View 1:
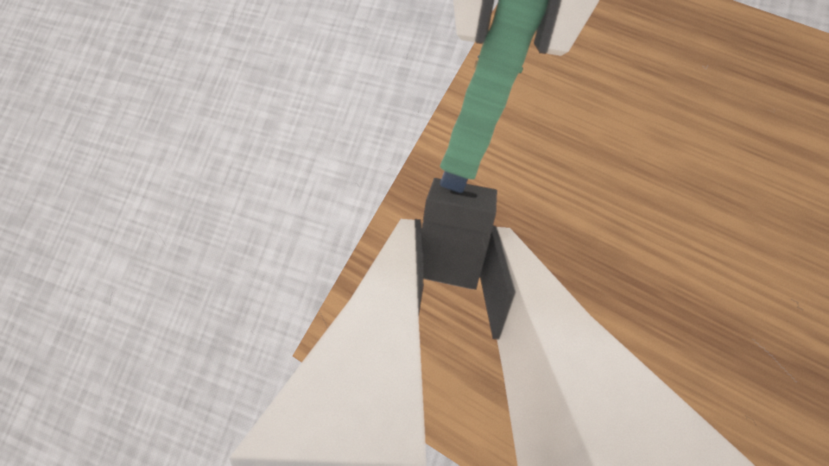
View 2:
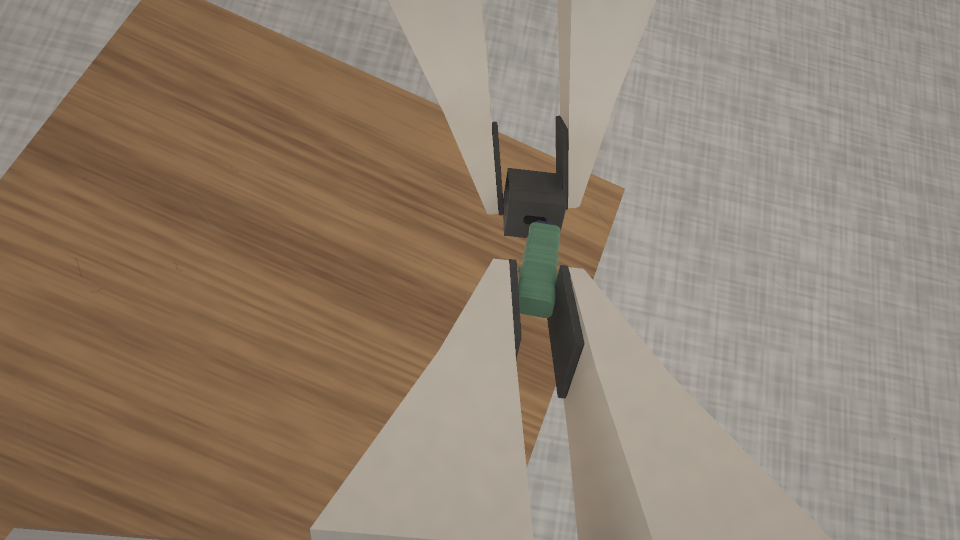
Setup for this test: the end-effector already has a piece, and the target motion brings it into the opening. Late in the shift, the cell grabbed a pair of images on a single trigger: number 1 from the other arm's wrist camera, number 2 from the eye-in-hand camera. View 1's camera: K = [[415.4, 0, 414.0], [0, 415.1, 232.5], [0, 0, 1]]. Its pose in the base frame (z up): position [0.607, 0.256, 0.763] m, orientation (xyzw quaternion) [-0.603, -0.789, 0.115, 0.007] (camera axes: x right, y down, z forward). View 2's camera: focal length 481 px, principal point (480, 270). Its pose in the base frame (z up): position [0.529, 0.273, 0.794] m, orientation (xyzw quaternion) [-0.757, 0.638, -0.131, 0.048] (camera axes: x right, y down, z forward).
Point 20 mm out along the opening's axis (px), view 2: (541, 257)
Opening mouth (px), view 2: (535, 220)
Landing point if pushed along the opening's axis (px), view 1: (450, 189)

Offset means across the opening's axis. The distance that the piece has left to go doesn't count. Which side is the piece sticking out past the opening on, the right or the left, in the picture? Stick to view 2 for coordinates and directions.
right
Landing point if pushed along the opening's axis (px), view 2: (545, 223)
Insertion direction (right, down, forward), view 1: [-0.12, 0.83, 0.54]
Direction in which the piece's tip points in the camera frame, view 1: [-0.26, 0.75, 0.61]
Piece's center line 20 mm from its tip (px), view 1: (481, 109)

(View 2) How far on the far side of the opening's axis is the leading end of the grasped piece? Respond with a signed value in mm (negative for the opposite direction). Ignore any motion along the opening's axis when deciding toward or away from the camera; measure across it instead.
1.6

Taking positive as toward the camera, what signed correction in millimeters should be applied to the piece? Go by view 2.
+1.6 mm
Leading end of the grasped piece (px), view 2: (545, 224)
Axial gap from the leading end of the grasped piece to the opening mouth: 0.6 mm

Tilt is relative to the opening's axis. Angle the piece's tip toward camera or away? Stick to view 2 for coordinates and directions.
toward
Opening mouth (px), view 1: (463, 193)
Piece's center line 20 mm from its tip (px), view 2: (541, 255)
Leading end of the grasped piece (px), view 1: (451, 187)
